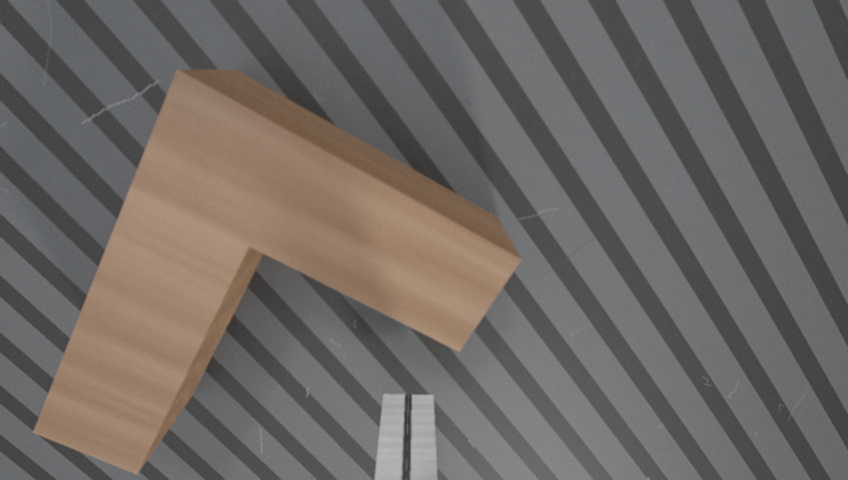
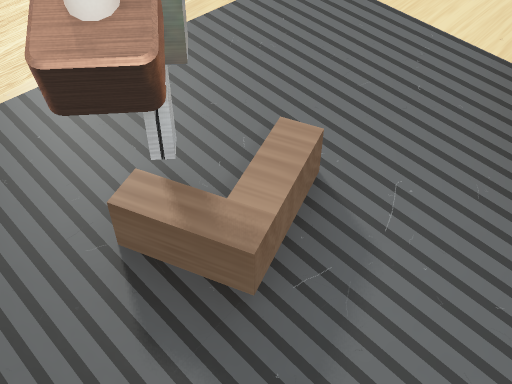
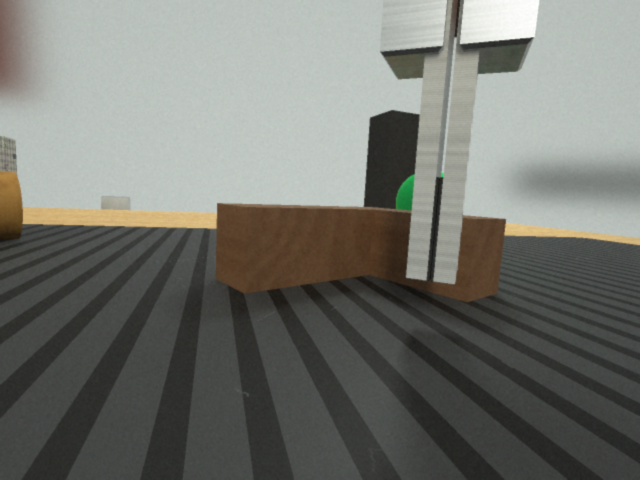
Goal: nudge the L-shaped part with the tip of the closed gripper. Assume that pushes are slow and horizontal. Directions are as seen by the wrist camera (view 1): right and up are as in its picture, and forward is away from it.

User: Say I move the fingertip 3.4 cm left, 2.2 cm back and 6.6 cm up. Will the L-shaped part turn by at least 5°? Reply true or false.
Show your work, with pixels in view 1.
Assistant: The push goes from (407, 421) to (245, 154).
In view 1, it goes mostly up.
The center of mass is at (257, 257).
The push's line passes right of the center of mass.
Pushing up, right of the center of mass, turns it counterclockwise.
Answer: true
